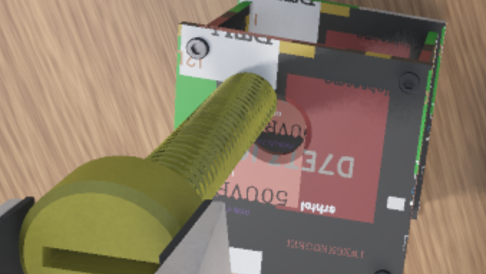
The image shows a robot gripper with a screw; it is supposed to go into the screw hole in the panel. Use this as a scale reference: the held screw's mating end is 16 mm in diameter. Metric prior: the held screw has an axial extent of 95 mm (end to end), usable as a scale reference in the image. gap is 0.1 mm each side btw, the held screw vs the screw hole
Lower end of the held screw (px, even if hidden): (248, 99)
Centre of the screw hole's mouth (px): (275, 129)
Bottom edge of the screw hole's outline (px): (277, 157)
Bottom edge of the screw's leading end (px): (251, 124)
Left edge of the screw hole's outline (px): (245, 129)
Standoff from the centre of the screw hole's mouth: 1 mm
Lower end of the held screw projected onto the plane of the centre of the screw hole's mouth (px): (250, 97)

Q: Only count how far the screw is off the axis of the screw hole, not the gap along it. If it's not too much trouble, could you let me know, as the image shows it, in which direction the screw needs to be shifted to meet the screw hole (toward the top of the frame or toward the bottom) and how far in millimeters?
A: Toward the bottom of the frame, 9 mm

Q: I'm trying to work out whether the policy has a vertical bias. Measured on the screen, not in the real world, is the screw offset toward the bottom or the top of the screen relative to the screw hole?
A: Top

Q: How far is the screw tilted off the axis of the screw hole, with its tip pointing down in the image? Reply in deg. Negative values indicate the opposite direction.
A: -1.5

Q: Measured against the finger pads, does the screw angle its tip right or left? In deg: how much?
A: 0.0 deg
